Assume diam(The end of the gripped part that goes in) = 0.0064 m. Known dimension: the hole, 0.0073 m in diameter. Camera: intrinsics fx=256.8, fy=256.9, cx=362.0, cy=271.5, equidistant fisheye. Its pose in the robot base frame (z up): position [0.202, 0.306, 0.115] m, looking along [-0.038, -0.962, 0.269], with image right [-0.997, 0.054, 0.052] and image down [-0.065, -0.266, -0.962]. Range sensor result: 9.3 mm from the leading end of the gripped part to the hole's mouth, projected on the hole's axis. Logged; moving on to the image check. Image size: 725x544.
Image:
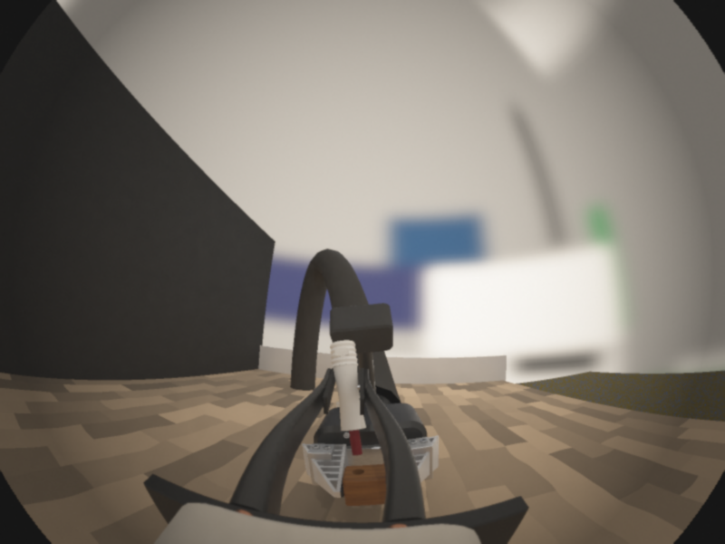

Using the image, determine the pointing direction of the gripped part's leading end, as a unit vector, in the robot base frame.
[-0.18, 0.26, -0.95]
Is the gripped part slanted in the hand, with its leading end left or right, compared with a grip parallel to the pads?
Right
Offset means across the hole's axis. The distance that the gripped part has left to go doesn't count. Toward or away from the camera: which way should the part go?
Toward the camera
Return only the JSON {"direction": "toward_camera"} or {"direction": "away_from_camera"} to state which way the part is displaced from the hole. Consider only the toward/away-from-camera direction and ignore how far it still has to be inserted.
{"direction": "away_from_camera"}
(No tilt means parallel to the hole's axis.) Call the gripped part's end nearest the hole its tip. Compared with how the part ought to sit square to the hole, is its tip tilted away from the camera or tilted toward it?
Toward it
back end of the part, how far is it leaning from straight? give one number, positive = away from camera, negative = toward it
+15°
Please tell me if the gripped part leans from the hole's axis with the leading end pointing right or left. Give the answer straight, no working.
Right
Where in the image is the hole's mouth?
(358, 471)
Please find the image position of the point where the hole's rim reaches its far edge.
(358, 469)
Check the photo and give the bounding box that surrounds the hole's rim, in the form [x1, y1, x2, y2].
[352, 469, 364, 474]
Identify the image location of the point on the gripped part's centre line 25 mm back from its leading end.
(351, 416)
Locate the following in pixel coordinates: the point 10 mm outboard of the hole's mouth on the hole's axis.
(357, 458)
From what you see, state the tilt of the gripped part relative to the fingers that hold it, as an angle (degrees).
120
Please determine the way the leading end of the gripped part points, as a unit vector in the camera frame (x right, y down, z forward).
[0.14, 0.86, -0.49]
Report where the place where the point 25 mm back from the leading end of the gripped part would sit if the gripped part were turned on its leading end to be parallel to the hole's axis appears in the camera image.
(354, 418)
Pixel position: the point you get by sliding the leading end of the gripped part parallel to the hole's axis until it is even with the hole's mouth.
(358, 467)
